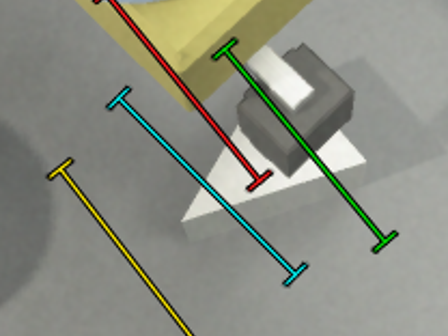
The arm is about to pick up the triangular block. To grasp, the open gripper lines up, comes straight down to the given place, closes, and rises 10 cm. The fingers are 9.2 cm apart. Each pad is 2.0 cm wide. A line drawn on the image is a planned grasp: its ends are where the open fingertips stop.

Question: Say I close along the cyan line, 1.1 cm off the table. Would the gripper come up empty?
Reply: No.
